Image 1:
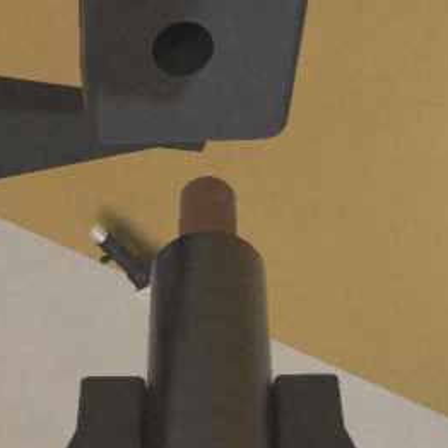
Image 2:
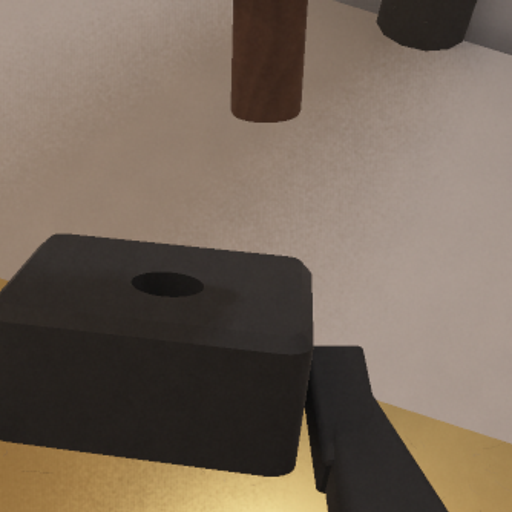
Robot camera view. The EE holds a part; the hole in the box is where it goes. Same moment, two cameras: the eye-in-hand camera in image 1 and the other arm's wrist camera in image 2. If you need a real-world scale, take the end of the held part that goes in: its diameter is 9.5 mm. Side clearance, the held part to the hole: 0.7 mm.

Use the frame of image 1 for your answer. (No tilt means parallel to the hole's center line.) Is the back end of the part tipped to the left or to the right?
left
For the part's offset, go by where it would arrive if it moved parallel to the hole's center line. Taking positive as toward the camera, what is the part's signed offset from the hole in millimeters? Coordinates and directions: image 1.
-11.4 mm
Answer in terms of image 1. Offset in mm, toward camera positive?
-11.4 mm
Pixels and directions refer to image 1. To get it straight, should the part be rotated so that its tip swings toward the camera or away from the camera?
Toward the camera
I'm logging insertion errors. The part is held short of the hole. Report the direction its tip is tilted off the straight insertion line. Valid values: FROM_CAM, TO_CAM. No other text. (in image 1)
FROM_CAM
